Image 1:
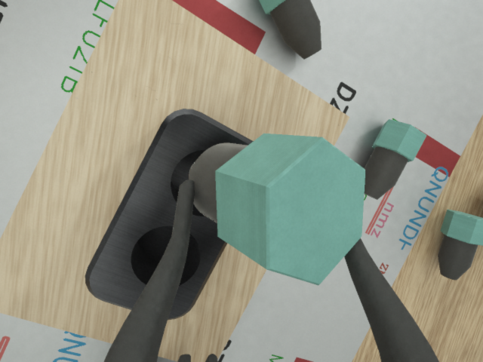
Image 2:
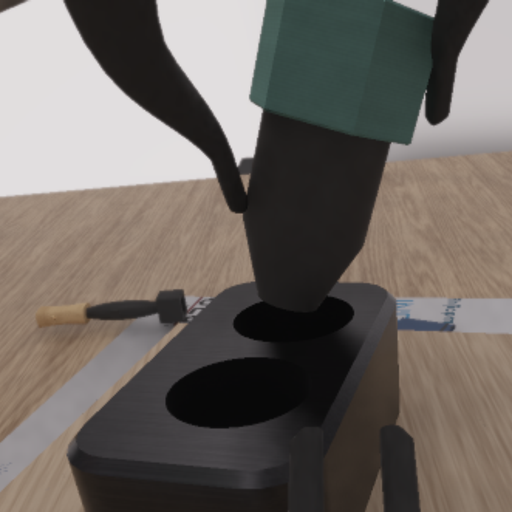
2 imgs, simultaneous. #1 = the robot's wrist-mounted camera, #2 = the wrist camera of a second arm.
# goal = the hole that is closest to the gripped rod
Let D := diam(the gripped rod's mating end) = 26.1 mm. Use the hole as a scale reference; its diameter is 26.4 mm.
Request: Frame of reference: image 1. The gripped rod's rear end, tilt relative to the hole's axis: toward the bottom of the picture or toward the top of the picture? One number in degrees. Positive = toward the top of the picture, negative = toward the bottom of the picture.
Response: 0

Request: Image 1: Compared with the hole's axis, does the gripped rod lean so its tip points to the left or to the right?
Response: left

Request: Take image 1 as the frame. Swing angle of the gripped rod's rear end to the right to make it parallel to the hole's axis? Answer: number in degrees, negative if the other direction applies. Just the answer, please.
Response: -19

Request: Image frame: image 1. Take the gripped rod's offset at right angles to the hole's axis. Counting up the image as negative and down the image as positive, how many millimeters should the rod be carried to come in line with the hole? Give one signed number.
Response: +3.9 mm

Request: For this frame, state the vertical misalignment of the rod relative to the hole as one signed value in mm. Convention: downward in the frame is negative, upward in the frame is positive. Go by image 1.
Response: +3.9 mm
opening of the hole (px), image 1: [205, 183]
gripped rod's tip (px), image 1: [205, 175]
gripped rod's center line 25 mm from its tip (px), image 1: [240, 187]
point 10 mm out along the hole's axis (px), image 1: [208, 189]
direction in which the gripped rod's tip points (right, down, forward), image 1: [-0.55, -0.15, 0.82]
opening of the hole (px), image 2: [293, 316]
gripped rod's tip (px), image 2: [287, 300]
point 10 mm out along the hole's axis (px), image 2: [288, 272]
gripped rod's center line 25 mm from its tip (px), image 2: [313, 185]
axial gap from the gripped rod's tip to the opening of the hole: 2.3 mm
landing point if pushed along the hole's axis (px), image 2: [288, 310]
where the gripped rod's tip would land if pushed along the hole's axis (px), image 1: [204, 173]

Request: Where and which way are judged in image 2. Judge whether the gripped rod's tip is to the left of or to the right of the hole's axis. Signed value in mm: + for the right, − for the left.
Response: -0.9
